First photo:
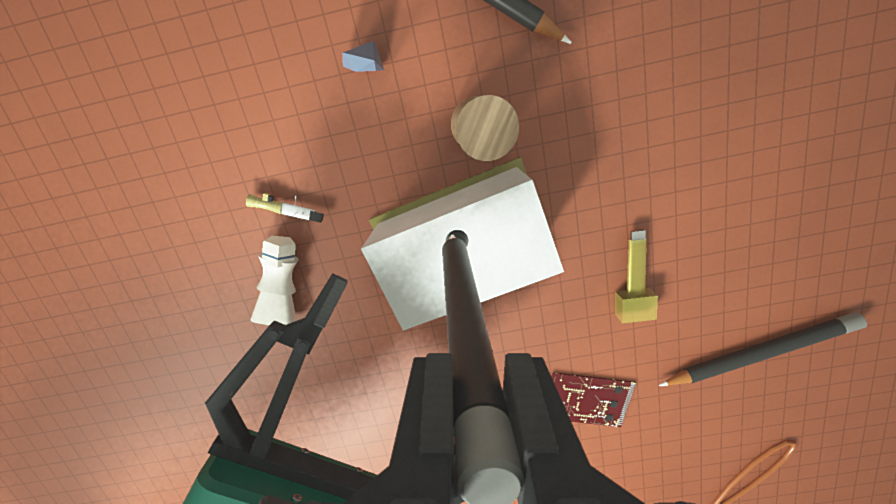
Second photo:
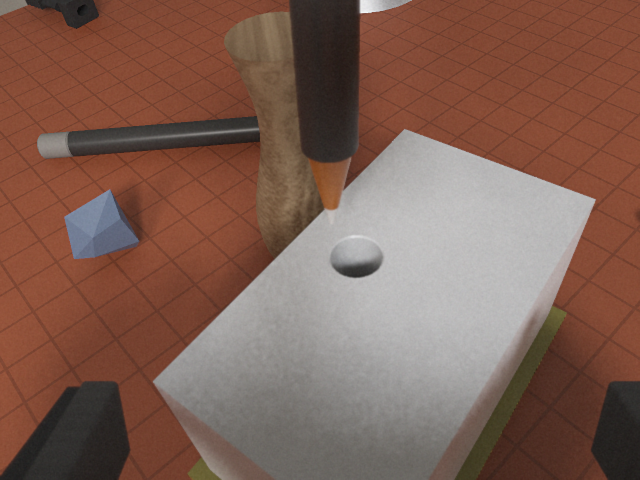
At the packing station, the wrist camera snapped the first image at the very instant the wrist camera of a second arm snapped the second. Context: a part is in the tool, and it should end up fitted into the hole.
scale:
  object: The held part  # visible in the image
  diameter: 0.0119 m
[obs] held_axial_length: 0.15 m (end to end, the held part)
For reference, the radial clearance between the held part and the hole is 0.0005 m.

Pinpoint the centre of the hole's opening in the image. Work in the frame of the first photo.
(457, 240)
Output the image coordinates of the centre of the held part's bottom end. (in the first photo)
(452, 235)
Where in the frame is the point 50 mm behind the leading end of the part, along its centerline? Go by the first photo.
(457, 271)
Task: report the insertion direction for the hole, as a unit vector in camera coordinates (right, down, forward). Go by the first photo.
[0.01, -0.33, 0.94]
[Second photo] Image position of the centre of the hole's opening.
(356, 256)
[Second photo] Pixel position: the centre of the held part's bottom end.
(331, 222)
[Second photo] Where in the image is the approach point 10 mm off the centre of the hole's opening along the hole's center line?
(355, 228)
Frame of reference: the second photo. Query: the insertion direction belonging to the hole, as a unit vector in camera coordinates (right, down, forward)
[0.08, 0.66, 0.75]
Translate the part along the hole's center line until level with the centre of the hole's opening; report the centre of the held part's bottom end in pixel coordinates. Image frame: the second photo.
(334, 246)
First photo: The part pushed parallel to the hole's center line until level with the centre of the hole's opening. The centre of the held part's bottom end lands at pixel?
(452, 231)
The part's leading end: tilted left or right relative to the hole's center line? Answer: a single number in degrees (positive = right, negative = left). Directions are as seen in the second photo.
-2
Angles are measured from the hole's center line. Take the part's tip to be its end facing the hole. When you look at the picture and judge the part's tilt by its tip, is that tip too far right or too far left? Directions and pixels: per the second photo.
The tip is too far left.
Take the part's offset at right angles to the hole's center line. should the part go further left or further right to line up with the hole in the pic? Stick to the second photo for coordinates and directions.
further right
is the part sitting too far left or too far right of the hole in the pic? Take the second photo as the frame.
too far left
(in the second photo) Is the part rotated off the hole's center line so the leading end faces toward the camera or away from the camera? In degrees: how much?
toward, 1°
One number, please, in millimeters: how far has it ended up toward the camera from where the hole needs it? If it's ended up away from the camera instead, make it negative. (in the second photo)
-3.4 mm
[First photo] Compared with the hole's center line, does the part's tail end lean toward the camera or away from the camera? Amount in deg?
0°
